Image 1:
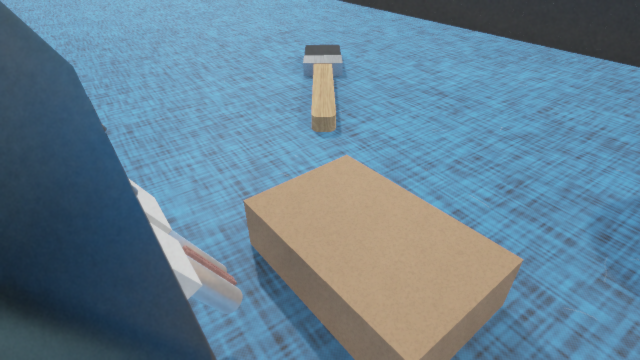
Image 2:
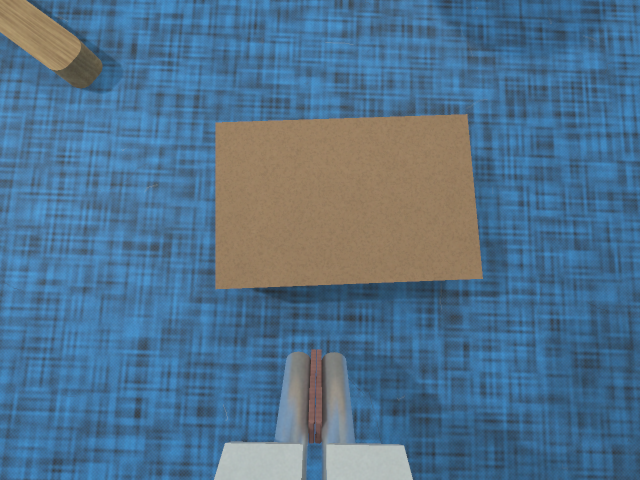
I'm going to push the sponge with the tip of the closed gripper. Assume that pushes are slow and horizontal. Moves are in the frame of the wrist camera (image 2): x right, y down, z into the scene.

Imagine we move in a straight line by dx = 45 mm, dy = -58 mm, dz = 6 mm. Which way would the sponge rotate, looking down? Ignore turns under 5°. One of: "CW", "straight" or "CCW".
CCW

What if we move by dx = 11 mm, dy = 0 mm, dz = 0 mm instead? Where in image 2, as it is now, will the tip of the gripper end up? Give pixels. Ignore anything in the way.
(347, 358)

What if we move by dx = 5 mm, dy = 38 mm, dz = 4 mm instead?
(330, 453)

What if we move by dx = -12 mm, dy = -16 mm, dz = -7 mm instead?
(279, 318)

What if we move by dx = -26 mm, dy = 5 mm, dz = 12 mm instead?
(251, 357)

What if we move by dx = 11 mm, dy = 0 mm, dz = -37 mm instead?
(361, 427)

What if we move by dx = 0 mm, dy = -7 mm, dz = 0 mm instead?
(316, 339)
